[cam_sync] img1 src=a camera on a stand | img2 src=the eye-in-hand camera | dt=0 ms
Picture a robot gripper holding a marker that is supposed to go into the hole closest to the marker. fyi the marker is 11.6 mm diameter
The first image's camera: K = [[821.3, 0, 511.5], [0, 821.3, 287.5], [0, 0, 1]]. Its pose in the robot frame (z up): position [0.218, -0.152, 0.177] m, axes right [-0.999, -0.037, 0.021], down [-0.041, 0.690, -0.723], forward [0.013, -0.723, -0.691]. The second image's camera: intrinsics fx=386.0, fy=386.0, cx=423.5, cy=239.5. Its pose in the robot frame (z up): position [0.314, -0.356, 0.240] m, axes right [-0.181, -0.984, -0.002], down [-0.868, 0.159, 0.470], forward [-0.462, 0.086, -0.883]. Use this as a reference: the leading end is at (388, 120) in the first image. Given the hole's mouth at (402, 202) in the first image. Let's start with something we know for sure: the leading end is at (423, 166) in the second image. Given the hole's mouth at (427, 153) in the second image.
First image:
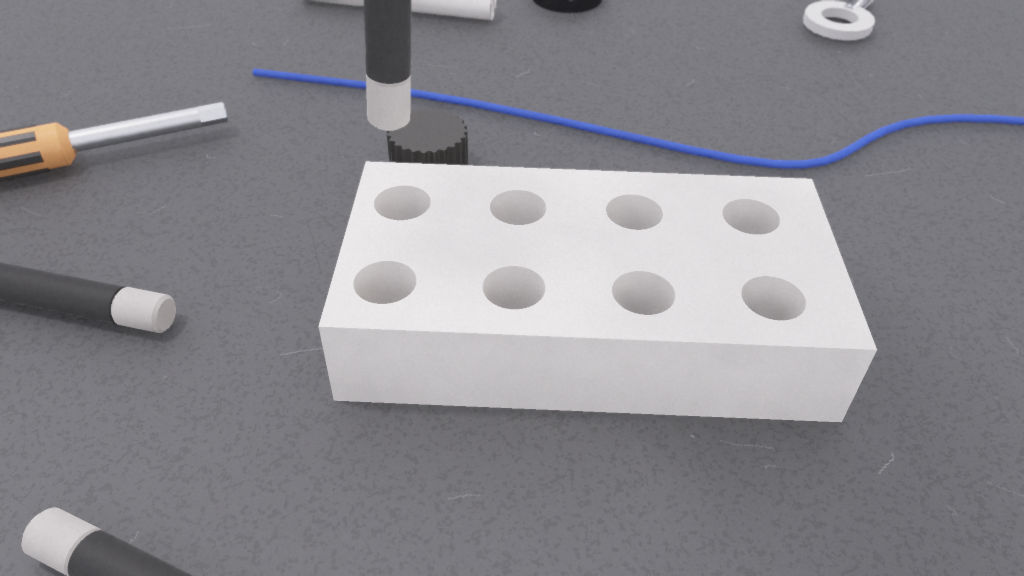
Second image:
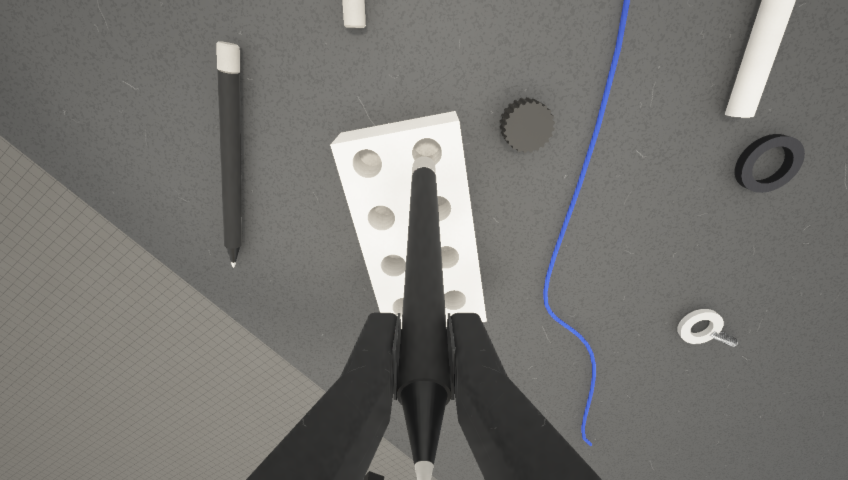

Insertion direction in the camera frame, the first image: [-0.02, 0.72, 0.69]
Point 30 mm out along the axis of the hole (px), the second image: (427, 169)
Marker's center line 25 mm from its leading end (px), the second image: (423, 188)
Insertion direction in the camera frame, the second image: [0.00, -0.47, 0.88]
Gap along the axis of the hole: 29.3 mm
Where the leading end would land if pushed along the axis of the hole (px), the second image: (424, 151)
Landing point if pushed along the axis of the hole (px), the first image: (397, 205)

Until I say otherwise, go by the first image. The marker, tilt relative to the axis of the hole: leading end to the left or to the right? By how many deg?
4° left

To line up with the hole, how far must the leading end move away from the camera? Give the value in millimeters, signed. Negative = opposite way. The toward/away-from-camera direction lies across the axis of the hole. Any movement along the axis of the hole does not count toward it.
1.2

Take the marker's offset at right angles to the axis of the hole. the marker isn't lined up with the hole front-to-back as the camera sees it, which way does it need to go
back, away from the camera

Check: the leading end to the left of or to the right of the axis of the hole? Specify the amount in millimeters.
1.7 mm left

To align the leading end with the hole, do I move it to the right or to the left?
Right

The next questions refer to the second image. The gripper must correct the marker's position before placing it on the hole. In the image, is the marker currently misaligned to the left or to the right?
To the left

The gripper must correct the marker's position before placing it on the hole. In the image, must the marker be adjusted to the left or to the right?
To the right
